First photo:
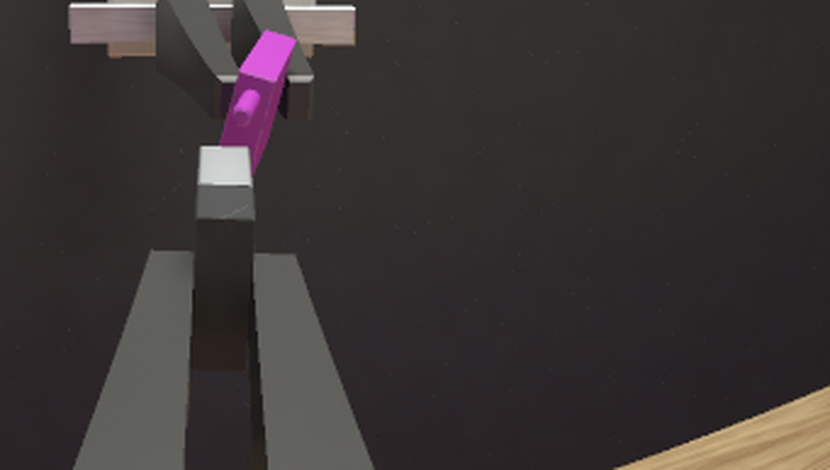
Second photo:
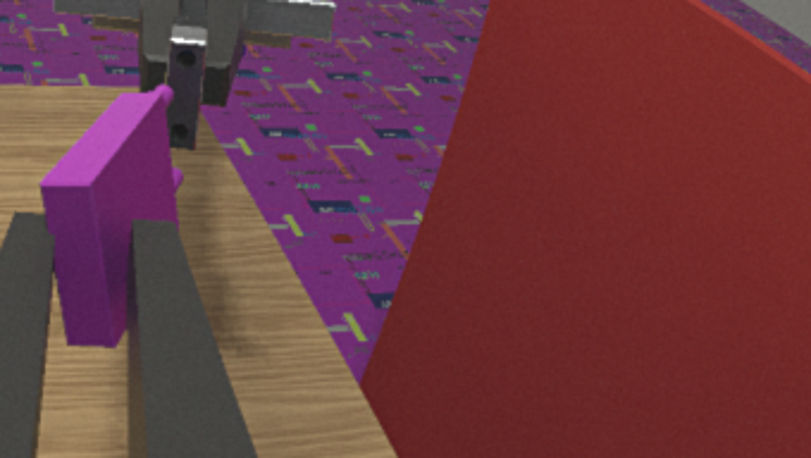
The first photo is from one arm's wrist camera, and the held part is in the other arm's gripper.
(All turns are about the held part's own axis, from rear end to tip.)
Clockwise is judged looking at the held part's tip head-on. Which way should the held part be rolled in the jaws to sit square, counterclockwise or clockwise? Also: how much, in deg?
12° counterclockwise
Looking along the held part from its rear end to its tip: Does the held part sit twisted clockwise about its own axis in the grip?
No
